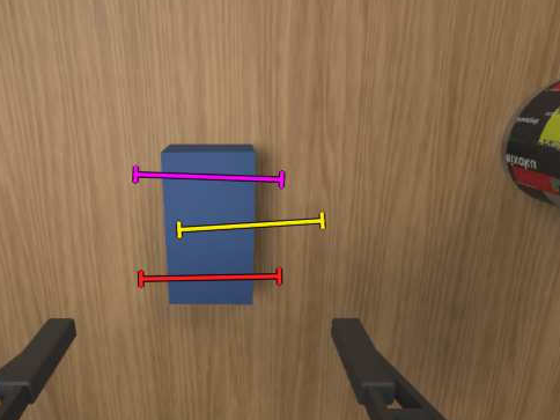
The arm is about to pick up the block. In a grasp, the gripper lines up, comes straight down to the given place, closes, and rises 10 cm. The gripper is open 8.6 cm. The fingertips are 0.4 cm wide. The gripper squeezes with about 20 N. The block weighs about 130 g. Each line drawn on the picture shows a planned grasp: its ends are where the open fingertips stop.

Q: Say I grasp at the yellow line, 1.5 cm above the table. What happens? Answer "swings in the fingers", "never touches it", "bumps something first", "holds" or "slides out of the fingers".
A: bumps something first
